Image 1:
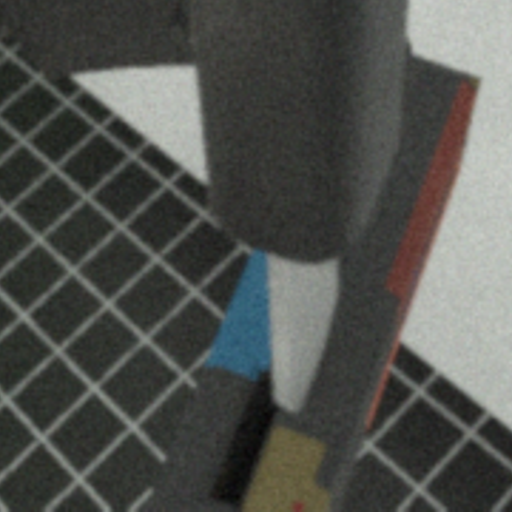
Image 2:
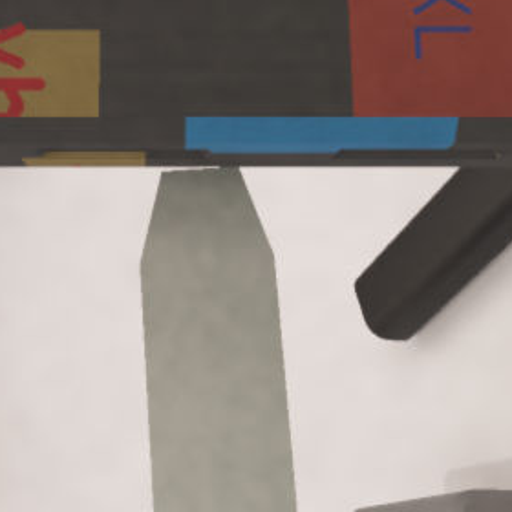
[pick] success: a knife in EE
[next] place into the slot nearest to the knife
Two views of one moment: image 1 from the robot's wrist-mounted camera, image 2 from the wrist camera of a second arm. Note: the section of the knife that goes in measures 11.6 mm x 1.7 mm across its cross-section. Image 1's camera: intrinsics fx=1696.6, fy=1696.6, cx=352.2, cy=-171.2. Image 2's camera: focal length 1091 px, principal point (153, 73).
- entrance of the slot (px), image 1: (249, 434)
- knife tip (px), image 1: (306, 379)
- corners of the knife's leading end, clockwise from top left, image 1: (315, 346), (323, 349), (297, 413), (289, 410)
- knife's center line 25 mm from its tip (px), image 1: (305, 268)
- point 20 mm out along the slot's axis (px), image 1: (248, 369)
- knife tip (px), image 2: (200, 169)
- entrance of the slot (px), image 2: (124, 154)
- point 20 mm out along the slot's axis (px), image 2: (122, 396)
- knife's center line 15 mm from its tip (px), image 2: (212, 343)
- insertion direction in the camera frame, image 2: [0.00, -0.97, 0.24]
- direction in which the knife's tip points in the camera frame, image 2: [-0.06, -0.96, 0.28]
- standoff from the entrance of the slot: 0.8 mm
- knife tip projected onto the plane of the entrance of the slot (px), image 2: (199, 160)
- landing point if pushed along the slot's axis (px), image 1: (306, 382)
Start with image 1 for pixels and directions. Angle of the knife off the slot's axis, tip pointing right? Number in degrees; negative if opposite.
1
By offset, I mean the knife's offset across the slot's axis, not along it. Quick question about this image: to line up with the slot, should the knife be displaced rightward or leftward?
It should be displaced leftward.
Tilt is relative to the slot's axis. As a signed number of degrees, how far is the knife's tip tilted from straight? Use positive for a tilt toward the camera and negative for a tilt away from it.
+4°
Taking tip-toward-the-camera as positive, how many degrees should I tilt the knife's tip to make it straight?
-4 degrees
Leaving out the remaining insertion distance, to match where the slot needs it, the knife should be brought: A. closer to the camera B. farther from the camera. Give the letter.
A
